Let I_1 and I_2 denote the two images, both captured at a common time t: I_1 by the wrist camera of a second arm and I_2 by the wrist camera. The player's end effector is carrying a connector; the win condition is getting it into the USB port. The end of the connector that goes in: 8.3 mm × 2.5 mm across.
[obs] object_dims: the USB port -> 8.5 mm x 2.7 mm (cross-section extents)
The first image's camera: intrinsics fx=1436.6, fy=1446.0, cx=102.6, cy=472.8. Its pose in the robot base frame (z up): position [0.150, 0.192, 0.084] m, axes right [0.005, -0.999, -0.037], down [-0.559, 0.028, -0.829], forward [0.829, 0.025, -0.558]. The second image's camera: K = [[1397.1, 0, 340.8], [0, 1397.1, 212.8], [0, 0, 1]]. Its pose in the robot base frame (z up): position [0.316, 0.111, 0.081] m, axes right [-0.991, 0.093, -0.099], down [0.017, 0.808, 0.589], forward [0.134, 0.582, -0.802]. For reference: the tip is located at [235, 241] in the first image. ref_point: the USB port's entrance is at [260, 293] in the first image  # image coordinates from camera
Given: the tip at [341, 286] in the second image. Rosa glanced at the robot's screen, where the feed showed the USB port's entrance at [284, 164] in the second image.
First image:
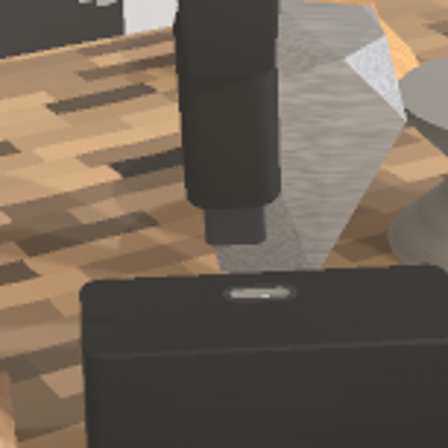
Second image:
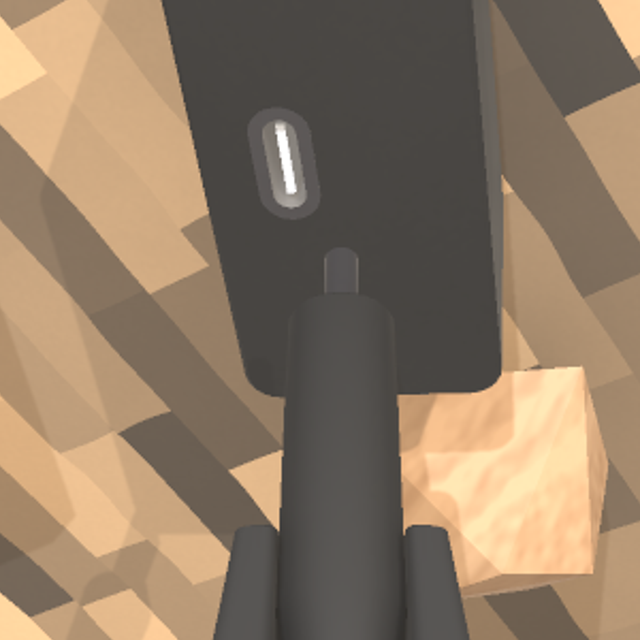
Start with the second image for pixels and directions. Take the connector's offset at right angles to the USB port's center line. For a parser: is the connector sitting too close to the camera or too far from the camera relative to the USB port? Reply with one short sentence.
It is too far from the camera.
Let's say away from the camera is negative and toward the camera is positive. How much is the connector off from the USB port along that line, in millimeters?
-3 mm
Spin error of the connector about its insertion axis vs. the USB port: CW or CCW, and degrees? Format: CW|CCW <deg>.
CW 7
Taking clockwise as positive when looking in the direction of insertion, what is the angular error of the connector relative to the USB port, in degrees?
7°
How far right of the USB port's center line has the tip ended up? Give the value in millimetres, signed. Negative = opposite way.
6
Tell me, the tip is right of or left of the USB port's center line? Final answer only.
right
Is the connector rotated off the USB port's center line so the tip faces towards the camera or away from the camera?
towards
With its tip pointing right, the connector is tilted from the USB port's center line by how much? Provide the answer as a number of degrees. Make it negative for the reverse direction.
-6
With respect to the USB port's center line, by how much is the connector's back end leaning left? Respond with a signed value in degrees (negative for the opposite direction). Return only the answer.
-6
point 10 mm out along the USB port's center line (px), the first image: [261, 228]
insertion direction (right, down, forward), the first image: [0.04, 0.83, 0.56]
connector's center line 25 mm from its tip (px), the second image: [341, 560]
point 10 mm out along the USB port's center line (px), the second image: [267, 239]
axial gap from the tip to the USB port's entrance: 11 mm
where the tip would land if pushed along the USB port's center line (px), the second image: [354, 204]
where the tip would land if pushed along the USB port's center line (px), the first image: [234, 311]
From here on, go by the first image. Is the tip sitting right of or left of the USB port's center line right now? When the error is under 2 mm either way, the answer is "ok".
left
